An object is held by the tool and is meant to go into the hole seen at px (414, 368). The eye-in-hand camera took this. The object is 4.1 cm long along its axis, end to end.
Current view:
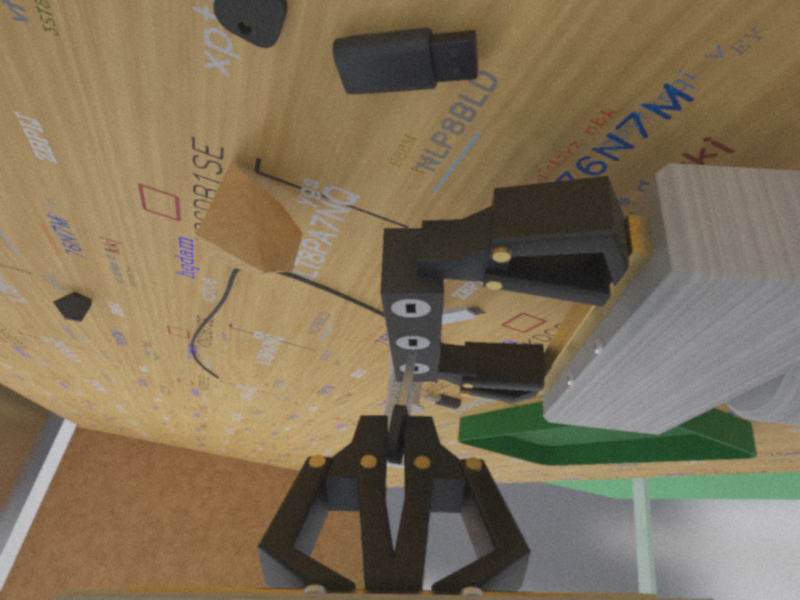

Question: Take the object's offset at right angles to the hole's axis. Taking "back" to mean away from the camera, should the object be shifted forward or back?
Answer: back

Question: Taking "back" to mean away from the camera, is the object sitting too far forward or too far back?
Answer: too far forward

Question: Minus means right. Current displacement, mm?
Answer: 0.7 mm

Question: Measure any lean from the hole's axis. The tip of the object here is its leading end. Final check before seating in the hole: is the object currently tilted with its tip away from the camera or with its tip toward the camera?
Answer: It is tilted with its tip 3.8° away from the camera.

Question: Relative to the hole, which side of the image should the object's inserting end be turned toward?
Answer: Left
